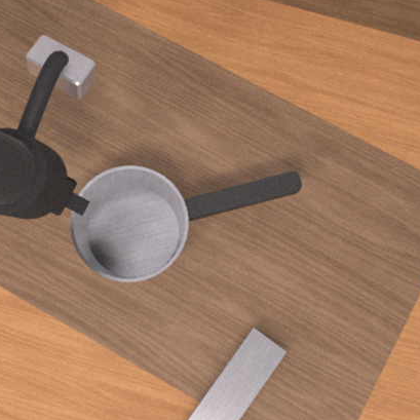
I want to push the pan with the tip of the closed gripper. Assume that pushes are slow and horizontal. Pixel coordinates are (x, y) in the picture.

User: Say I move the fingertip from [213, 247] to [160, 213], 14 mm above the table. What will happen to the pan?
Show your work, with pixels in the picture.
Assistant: In the picture, it goes mostly left.
The center of mass is at [140, 226].
The push's line passes above the center of mass.
Pushing left, above the center of mass, turns it counterclockwise.
Answer: It slides, and turns counterclockwise by about 10° (seen from above).
